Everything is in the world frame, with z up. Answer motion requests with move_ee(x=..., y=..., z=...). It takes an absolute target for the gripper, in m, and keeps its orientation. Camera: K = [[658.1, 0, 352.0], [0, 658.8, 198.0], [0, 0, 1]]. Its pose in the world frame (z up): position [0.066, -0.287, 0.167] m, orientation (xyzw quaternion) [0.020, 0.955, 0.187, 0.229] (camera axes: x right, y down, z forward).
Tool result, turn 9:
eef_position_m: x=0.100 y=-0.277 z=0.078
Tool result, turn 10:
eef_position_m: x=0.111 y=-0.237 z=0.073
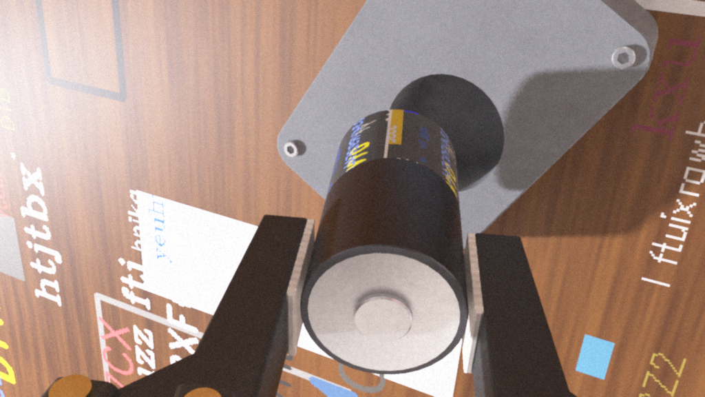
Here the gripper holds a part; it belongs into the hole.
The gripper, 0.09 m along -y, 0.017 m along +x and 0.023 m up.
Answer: move_ee(x=0.128, y=-0.327, z=0.096)
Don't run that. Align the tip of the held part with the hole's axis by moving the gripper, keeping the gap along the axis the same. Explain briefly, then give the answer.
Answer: Now at x=0.111 y=-0.237 z=0.073
Move by x=-0.006 y=-0.002 z=0.000
x: 0.111 - 0.006 = 0.105
y: -0.237 - 0.002 = -0.239
z: 0.073 + 0.000 = 0.073
Final answer: move_ee(x=0.105, y=-0.239, z=0.073)
